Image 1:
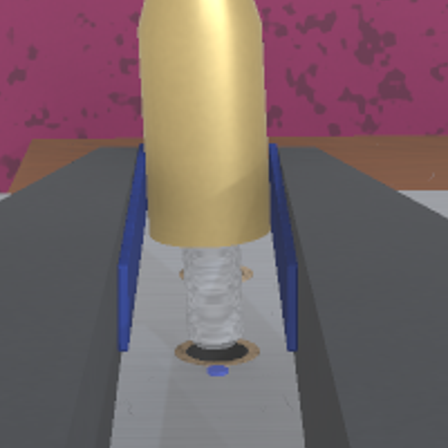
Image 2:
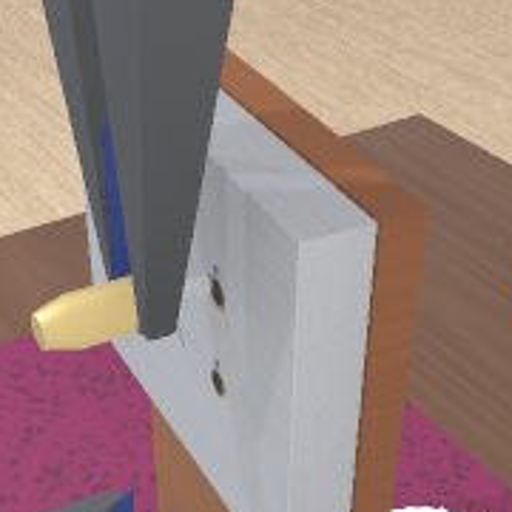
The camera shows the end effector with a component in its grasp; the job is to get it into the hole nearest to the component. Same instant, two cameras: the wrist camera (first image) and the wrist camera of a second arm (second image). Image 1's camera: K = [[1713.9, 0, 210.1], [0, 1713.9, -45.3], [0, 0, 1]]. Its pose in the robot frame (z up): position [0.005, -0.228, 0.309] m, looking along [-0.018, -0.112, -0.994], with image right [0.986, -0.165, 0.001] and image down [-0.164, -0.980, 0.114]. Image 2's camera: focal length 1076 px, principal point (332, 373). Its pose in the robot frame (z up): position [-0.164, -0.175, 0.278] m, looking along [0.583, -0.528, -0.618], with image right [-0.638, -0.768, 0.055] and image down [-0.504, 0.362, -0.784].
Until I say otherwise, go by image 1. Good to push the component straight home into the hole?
Not yet. Tilt the component's rear end 2° right, pivoting on its tip. Shift the component 3.5 mm away from the camera. Then slide it straight in.
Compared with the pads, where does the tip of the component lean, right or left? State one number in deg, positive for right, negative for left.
3
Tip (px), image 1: (216, 342)
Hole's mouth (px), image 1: (217, 351)
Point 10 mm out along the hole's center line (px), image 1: (216, 251)
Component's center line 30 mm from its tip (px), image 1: (200, 33)
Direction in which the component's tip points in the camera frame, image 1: [0.05, 0.99, 0.11]
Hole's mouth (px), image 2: (216, 292)
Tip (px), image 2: (207, 281)
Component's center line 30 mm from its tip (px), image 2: (74, 321)
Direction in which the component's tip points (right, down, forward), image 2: [0.84, -0.30, 0.46]
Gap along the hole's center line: 2.1 mm
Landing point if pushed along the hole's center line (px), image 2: (216, 279)
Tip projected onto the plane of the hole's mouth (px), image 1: (216, 363)
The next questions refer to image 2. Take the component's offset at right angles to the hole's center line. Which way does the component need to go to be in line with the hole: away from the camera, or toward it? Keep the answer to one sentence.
It needs to go away from the camera.
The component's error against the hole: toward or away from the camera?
Toward
